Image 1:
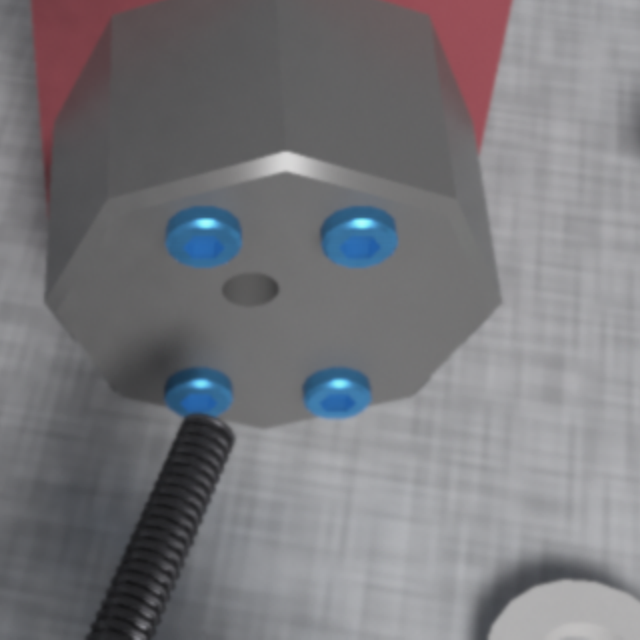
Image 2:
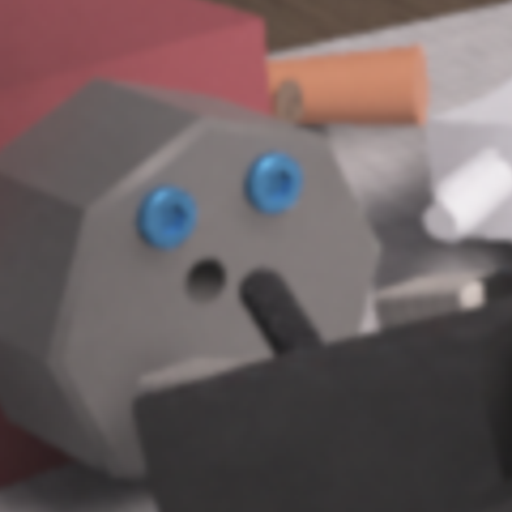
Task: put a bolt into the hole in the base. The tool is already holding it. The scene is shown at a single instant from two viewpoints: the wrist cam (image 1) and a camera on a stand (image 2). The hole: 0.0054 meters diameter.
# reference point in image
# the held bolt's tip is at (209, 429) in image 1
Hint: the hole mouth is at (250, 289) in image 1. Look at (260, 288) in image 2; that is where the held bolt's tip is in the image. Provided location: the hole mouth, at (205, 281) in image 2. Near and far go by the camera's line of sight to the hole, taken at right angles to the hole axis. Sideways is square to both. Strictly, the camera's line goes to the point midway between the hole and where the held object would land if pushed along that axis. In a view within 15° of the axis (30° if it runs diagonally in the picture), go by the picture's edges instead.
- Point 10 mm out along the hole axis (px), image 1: (254, 379)
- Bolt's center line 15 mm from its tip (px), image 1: (144, 580)
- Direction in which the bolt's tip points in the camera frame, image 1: [0.36, -0.70, 0.62]
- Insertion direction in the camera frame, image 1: [0.00, -0.75, 0.66]
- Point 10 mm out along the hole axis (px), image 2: (255, 302)
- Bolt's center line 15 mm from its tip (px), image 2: (291, 336)
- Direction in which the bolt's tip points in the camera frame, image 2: [-0.36, -0.15, 0.92]
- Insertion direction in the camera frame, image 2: [-0.67, -0.10, 0.73]
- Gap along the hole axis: 18.5 mm
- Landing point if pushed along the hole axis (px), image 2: (167, 248)
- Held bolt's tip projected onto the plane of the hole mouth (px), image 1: (205, 256)
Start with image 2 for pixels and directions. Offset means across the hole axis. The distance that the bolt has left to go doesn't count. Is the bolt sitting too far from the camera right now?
No
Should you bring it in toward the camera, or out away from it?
Out away from it
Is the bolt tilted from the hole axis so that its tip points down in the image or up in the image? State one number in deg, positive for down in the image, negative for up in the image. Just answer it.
-12.1
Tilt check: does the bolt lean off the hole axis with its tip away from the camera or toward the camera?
Away
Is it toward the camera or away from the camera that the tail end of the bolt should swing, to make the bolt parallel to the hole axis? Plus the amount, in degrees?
Away, 17.6°
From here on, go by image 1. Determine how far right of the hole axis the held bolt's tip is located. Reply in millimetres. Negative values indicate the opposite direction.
-4.1
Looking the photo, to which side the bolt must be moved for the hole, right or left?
Right
